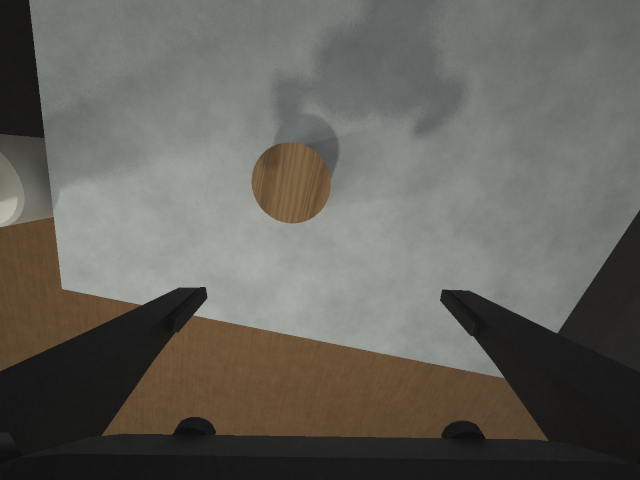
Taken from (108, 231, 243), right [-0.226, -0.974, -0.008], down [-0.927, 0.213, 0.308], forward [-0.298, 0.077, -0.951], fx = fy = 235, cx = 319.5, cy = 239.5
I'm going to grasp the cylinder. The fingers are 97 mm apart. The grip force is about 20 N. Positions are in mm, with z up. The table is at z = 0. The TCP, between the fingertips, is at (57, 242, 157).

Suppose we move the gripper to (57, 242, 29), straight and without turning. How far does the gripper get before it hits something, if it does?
All the way
